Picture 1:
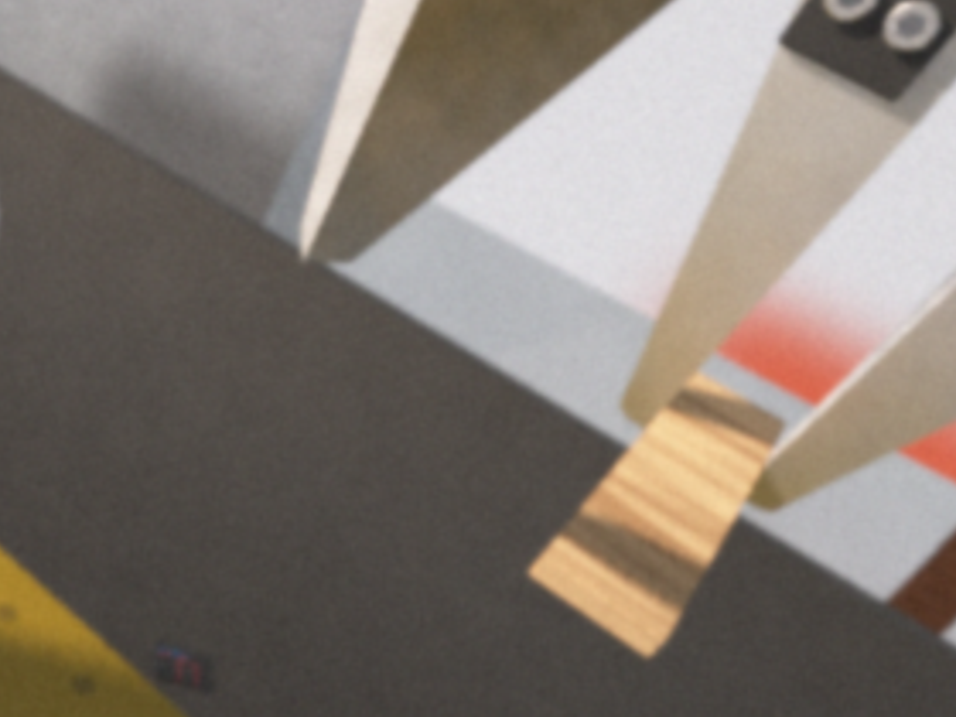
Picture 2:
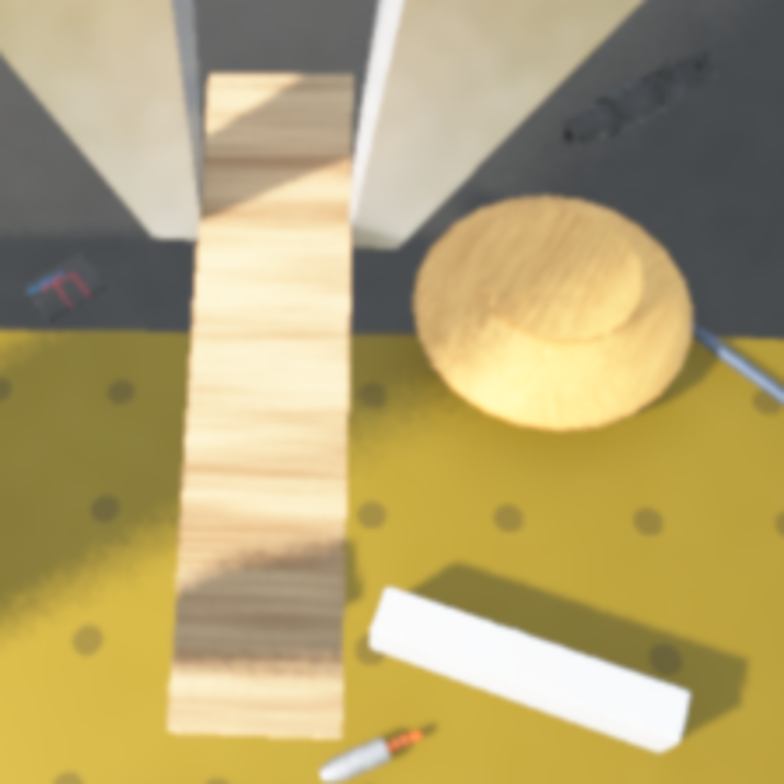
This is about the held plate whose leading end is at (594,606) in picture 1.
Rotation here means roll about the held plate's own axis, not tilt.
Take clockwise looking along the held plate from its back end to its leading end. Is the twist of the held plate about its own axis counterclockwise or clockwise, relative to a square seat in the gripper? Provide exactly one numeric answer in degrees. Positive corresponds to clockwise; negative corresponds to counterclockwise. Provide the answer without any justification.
+5

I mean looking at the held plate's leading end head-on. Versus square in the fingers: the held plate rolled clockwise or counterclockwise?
counterclockwise

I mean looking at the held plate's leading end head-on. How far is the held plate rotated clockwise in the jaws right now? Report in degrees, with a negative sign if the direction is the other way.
-5
